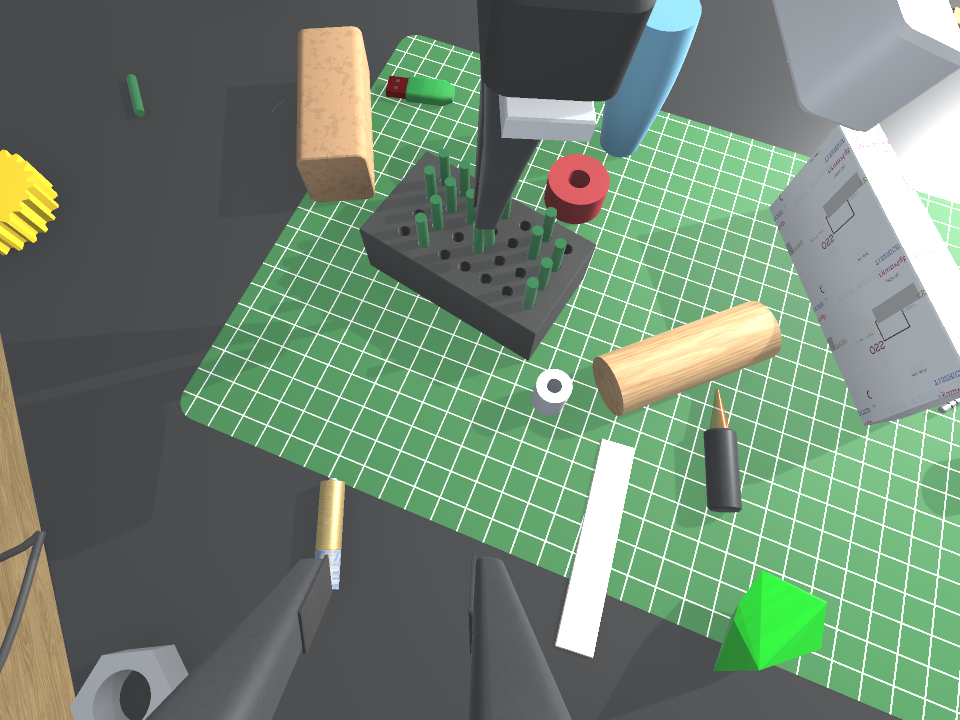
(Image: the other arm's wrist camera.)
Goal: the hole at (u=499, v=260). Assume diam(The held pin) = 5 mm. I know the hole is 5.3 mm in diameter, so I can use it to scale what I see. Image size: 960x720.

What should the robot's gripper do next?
Tilt the held pin's top 4 deg right and 2 deg farther from the camera, pivoting on its tip. Move the held pin 5.0 mm right and 1.2 mm closer to the camera. Then slide it straight in.
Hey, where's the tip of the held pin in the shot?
(489, 241)
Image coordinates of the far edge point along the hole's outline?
(499, 255)
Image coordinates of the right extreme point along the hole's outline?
(504, 261)
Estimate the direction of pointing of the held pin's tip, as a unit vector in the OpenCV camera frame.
[0.05, 0.32, 0.95]
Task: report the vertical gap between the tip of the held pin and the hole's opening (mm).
13.4 mm
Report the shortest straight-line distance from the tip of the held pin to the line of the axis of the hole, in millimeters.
5.1 mm
